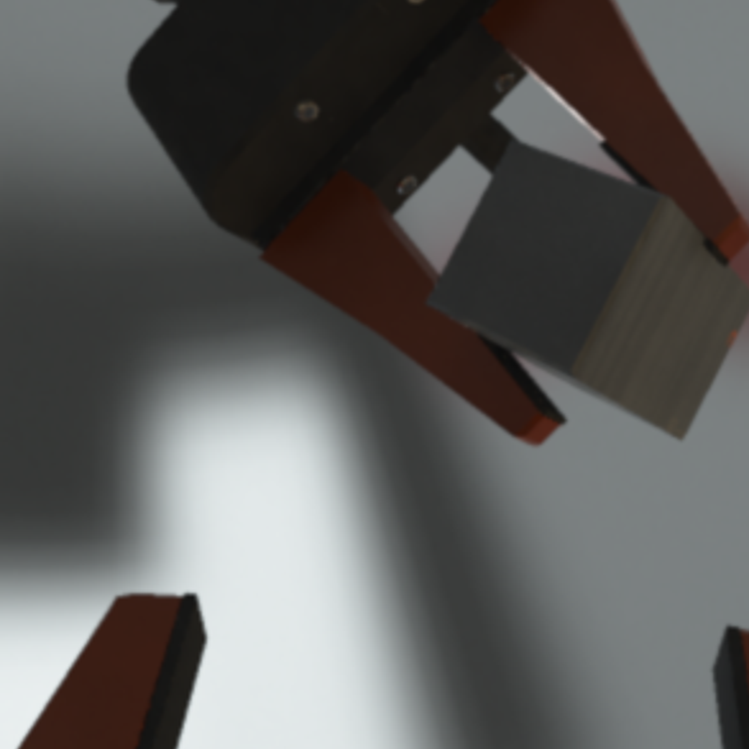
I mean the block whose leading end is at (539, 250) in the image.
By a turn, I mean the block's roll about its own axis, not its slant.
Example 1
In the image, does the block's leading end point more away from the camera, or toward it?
Toward
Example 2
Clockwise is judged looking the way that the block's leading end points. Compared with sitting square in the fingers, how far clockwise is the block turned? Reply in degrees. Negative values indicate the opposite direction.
+20
